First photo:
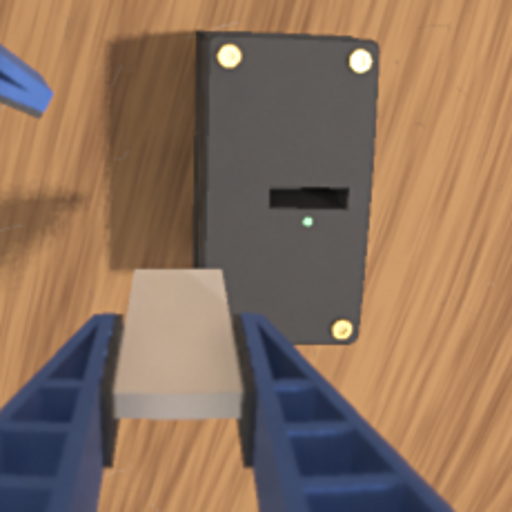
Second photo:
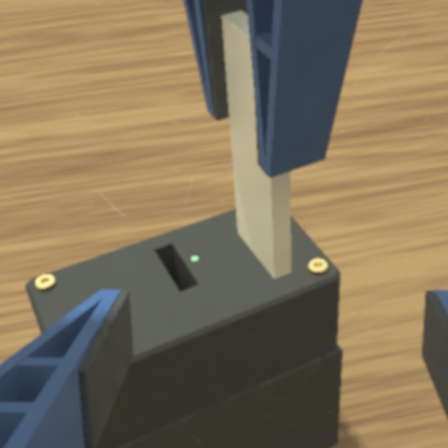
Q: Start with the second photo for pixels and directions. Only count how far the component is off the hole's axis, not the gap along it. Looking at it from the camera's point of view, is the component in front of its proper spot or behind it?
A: front
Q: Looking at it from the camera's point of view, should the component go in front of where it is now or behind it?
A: behind
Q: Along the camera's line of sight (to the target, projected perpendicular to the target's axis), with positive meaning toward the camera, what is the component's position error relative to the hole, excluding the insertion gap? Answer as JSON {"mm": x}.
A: {"mm": 26}
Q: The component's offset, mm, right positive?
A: 23 mm
